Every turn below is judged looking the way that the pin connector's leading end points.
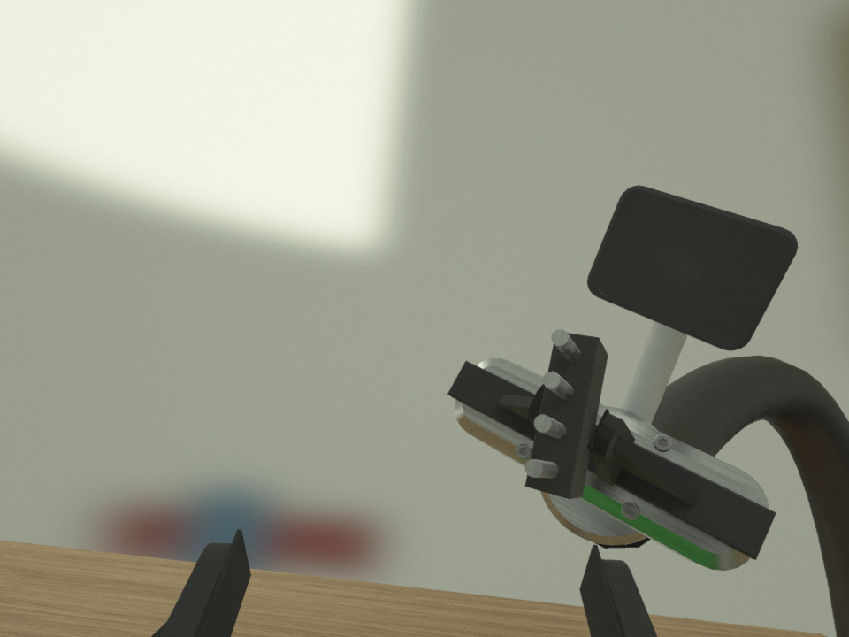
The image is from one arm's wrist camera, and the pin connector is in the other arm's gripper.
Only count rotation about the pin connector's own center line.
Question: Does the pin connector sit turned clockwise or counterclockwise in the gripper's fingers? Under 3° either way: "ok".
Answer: Clockwise
